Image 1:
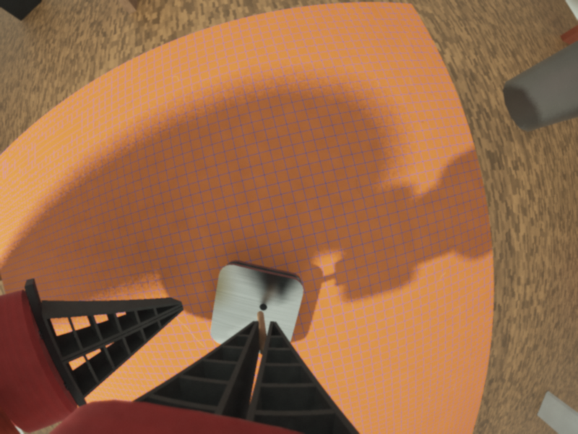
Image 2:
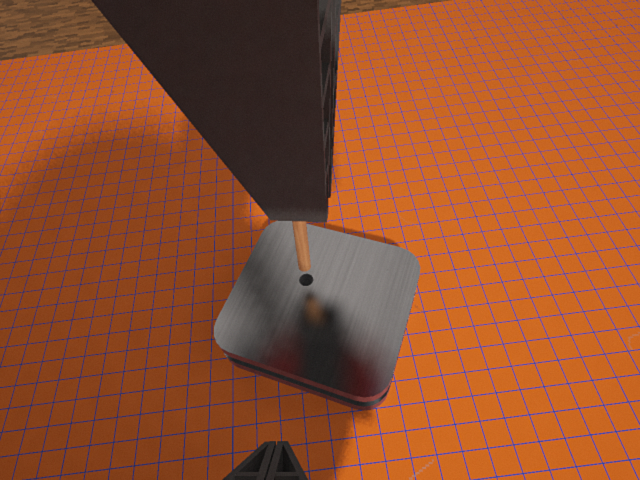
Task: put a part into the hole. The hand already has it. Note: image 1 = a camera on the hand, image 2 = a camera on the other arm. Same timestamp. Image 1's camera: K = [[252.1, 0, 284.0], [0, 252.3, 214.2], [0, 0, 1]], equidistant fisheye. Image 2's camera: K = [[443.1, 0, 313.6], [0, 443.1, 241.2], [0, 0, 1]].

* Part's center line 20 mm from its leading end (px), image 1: [261, 327]
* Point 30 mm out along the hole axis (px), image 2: [297, 233]
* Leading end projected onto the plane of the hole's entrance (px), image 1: [262, 307]
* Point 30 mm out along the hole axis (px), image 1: [258, 325]
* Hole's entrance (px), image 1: [263, 307]
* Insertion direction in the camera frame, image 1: [0.02, -0.02, 1.00]

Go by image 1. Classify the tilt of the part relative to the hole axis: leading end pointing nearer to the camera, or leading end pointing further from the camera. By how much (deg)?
2 deg further

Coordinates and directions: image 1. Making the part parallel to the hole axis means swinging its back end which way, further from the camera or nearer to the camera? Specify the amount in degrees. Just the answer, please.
2 deg further
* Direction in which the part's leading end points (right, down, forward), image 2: [0.06, 0.68, 0.73]
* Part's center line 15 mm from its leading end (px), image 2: [301, 237]

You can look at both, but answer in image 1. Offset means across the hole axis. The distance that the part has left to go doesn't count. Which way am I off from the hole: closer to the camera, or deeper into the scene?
Deeper into the scene.
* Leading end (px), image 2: [304, 266]
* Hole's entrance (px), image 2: [306, 279]
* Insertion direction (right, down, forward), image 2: [0.08, 0.57, 0.82]

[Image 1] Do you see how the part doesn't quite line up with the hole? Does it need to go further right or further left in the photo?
It needs to go further right.

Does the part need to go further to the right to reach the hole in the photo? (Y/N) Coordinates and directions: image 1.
Y
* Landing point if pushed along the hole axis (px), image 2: [307, 282]
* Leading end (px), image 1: [260, 314]

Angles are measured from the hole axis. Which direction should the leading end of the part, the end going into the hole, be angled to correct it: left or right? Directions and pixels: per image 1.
right

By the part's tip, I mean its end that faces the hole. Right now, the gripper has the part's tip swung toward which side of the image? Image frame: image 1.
Left

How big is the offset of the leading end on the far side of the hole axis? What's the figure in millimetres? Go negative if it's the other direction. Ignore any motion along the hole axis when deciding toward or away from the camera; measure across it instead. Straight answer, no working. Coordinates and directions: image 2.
-1.0
